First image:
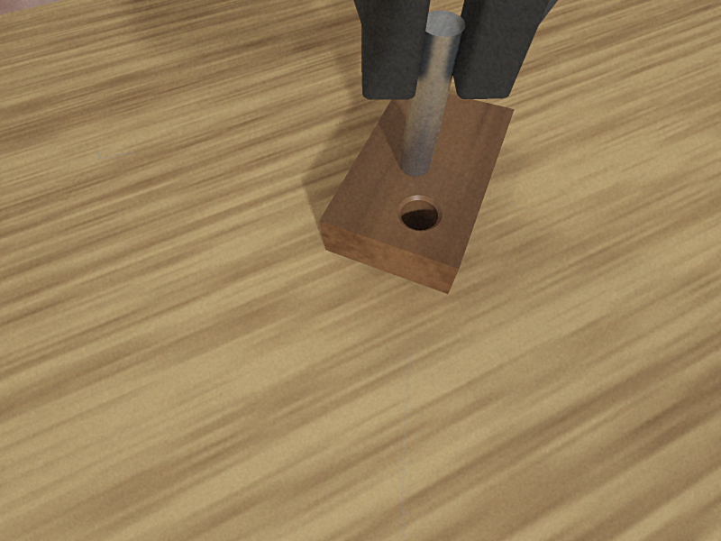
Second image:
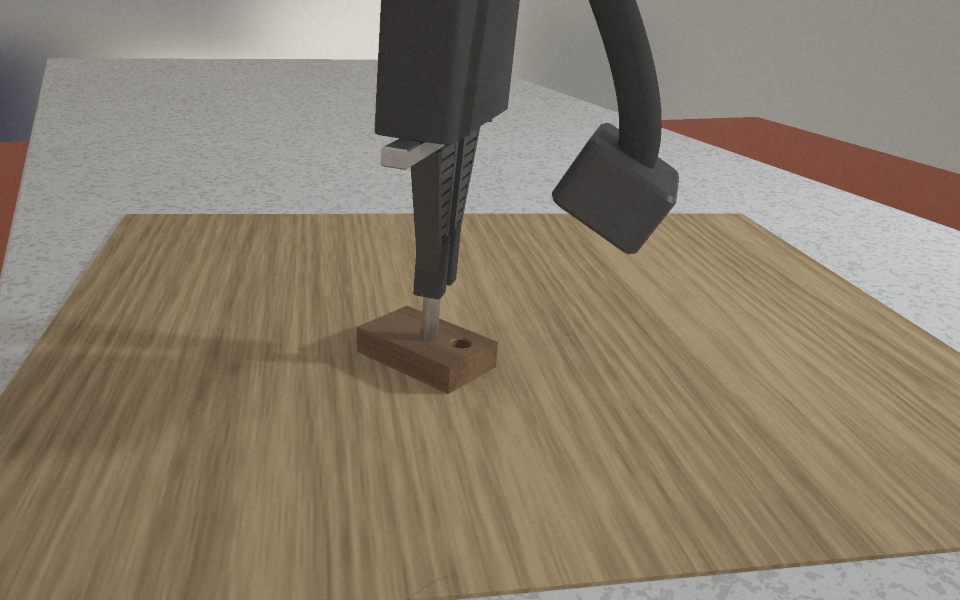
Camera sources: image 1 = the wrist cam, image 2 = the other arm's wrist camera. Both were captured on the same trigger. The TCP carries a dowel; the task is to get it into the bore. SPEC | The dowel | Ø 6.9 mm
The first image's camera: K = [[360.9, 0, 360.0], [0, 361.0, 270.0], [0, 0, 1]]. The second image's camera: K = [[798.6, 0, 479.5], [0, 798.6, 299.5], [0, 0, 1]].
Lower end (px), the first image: (414, 164)
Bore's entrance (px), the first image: (419, 212)
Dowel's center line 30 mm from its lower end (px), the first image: (442, 25)
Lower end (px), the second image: (428, 336)
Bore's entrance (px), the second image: (460, 342)
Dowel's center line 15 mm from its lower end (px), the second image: (431, 302)
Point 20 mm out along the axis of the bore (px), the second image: (463, 296)
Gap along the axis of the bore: 0.3 mm
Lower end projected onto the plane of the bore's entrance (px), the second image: (428, 337)
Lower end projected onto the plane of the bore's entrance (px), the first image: (414, 165)
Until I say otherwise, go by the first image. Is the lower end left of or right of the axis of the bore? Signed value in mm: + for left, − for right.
2.7
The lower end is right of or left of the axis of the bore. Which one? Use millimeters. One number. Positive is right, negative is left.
-2.7
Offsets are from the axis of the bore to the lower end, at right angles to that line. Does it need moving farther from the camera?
No.
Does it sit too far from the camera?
Yes.
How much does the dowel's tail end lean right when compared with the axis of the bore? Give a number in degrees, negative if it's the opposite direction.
2
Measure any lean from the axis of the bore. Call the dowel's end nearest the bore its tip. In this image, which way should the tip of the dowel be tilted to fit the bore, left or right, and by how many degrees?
Right, 2 degrees
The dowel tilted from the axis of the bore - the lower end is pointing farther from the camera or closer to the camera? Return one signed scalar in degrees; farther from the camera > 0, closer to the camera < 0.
1
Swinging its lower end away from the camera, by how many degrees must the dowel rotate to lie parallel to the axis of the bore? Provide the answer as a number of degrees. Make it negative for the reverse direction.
-1
